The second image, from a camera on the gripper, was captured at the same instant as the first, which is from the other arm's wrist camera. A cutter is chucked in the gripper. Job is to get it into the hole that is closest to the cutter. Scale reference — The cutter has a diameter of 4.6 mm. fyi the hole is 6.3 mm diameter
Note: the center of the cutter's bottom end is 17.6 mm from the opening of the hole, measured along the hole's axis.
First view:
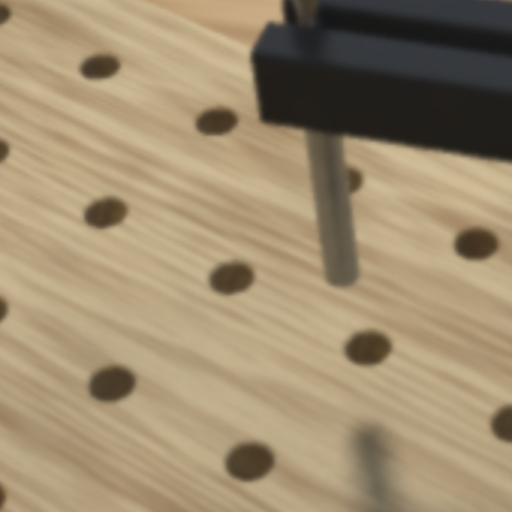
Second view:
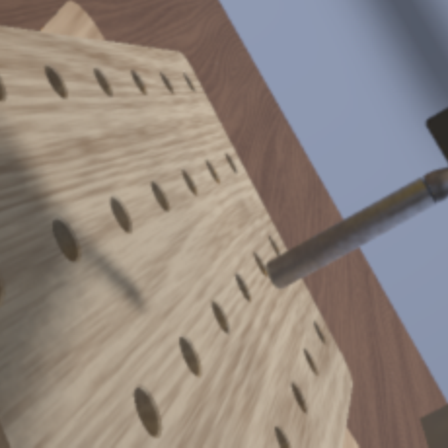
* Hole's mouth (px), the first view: (368, 347)
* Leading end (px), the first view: (342, 277)
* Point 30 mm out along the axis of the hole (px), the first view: (349, 178)
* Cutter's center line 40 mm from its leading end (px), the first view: (309, 34)
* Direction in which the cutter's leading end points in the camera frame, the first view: [0.08, 0.79, 0.61]
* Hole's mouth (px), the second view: (190, 355)
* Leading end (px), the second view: (271, 277)
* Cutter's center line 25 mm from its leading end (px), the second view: (414, 198)
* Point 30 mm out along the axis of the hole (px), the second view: (359, 268)
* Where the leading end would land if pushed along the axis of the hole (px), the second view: (173, 328)
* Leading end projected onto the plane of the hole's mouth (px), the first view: (354, 374)

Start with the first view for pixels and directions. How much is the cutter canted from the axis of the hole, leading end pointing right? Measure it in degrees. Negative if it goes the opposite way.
1

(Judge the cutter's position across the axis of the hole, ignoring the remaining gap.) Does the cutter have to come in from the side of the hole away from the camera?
No

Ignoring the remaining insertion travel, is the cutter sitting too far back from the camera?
No.

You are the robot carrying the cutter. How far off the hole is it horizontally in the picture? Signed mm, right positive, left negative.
-2.2 mm

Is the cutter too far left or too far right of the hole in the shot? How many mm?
Left, 2.2 mm
